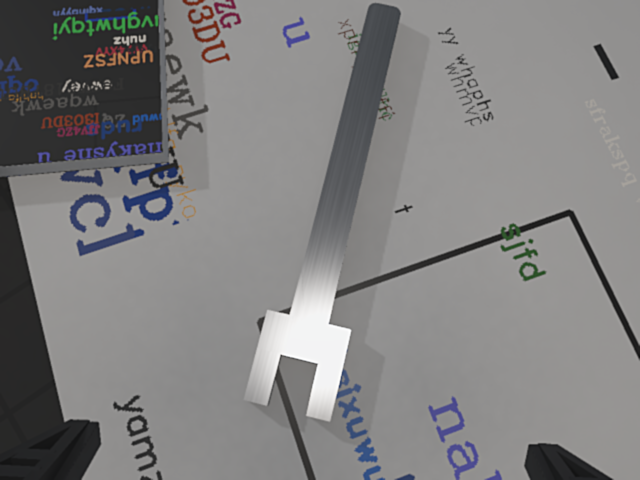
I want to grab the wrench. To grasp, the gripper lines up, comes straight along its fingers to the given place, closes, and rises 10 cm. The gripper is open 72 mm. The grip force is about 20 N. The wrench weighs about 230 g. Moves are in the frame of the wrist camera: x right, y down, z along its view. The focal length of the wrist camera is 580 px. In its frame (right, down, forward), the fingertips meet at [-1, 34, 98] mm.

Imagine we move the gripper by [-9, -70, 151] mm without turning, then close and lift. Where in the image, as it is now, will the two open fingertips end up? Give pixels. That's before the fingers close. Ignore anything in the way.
[213, 154] and [380, 162]

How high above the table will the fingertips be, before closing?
8 mm

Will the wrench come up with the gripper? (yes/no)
yes

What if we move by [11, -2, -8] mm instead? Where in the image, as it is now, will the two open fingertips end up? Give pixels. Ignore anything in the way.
[152, 438] and [616, 462]
